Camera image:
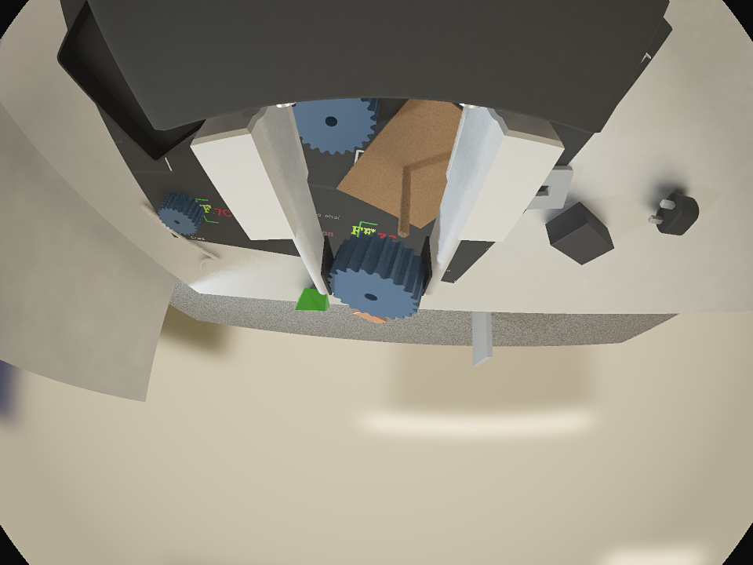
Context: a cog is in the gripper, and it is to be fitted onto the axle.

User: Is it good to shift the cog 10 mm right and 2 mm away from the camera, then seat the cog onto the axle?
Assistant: Not yet. Tilt the cog's tail end 10.8° right and 4.5° away from the camera, pivoting on its leading end. Then make that move, and guide it straight on.
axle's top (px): [403, 235]
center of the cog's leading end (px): [382, 263]
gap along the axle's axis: 21 mm
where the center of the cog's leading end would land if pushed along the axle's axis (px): [385, 231]
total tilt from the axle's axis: 11.7°
